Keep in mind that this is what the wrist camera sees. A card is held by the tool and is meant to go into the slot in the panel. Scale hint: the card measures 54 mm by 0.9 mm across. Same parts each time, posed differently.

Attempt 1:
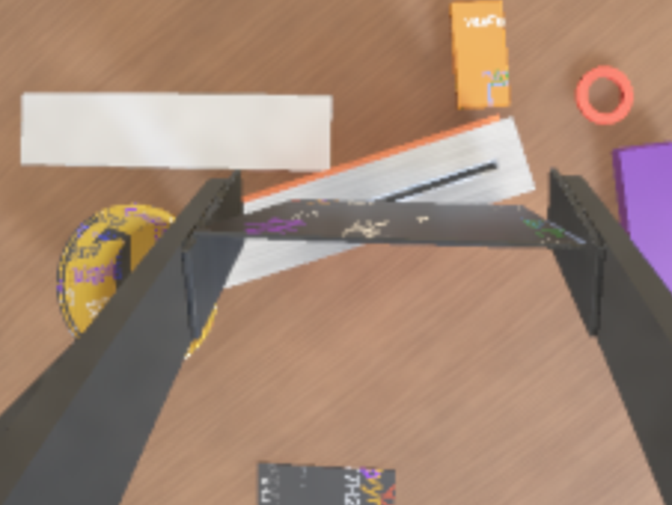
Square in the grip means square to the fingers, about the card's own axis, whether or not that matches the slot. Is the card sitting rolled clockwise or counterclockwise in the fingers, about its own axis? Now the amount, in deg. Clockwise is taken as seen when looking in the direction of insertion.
Clockwise, 2 deg

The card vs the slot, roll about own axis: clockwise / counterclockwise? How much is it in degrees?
Clockwise, 20 deg

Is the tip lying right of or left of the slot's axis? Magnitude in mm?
Right, 4.7 mm

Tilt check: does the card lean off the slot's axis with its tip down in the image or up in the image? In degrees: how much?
Up, 1 deg

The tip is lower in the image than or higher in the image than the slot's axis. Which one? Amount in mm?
Lower, 0.8 mm

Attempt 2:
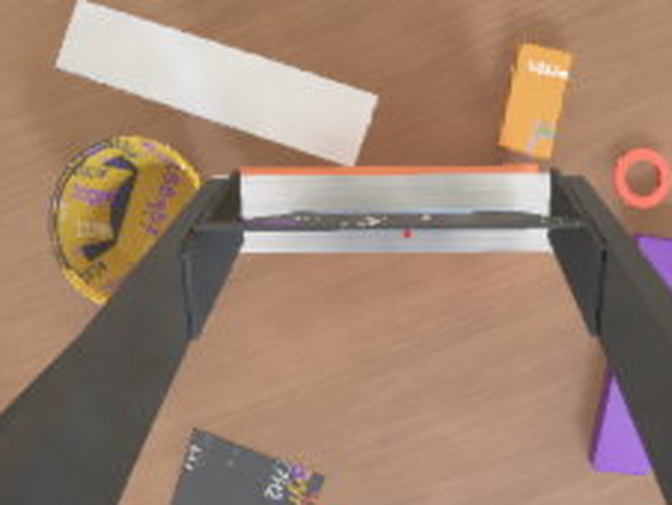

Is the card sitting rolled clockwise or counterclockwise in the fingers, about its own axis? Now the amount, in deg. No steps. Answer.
0 deg

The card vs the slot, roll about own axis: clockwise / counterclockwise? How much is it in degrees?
0 deg

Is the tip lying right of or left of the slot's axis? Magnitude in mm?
0.0 mm

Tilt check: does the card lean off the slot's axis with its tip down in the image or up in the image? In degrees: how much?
Down, 1 deg

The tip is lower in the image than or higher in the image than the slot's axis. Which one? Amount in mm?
Higher, 0.4 mm

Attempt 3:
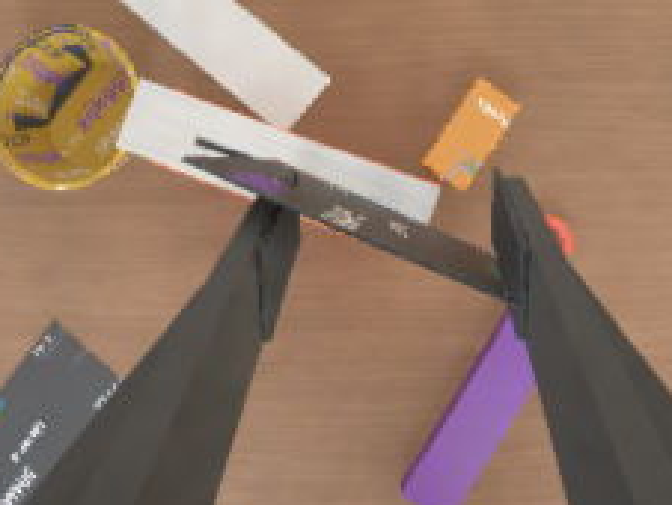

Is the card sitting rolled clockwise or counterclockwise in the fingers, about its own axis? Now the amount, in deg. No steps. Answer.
Clockwise, 24 deg

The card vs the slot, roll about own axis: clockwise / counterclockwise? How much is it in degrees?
Clockwise, 3 deg

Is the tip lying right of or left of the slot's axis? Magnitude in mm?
Right, 21.0 mm

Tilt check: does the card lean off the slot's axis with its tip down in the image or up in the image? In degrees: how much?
Up, 3 deg

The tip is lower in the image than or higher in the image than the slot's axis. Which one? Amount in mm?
Lower, 7.2 mm

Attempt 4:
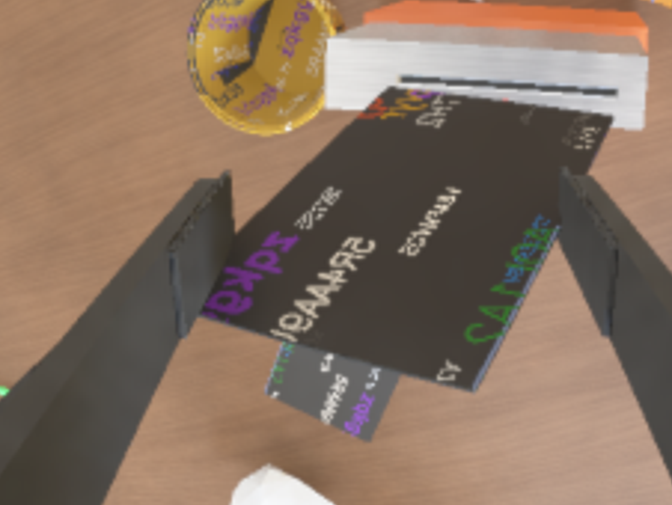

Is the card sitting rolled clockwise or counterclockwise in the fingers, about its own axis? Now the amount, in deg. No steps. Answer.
Counterclockwise, 4 deg

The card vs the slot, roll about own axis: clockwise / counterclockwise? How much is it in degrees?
Counterclockwise, 1 deg

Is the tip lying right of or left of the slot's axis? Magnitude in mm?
0.0 mm

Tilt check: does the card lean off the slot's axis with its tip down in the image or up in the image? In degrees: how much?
Up, 16 deg

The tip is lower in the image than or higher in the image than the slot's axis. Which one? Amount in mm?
Higher, 0.1 mm
